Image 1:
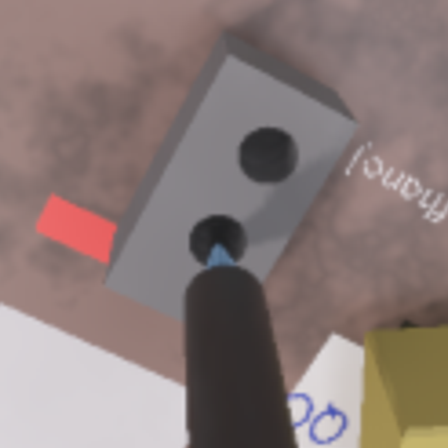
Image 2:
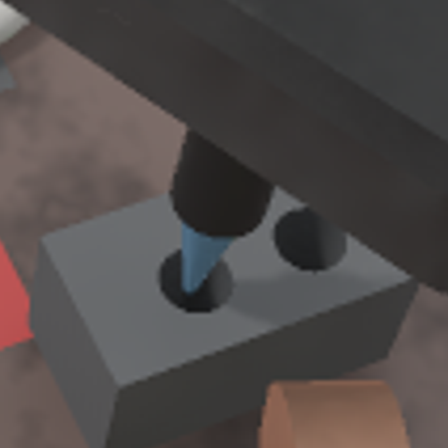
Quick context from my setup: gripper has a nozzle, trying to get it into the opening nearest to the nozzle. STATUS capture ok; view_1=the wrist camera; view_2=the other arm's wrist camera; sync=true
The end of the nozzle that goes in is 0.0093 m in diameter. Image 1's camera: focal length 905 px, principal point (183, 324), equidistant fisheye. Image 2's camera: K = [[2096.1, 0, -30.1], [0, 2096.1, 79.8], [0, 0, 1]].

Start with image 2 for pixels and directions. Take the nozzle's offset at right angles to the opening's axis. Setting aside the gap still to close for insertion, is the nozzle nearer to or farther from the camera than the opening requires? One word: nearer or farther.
nearer
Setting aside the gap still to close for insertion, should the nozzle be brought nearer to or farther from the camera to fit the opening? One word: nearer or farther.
farther
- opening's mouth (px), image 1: (218, 242)
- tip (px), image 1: (218, 250)
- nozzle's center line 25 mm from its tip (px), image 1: (225, 310)
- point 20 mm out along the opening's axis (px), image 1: (222, 291)
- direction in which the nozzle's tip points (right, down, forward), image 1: [-0.01, -0.44, 0.90]
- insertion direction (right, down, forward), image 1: [0.00, -0.47, 0.88]
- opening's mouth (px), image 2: (196, 280)
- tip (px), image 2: (189, 287)
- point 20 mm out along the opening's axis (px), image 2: (217, 202)
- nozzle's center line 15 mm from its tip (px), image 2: (209, 227)
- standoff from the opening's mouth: 0.2 mm
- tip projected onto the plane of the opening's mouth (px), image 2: (189, 287)
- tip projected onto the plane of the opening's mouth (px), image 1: (218, 250)
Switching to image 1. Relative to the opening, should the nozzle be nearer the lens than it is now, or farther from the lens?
Nearer
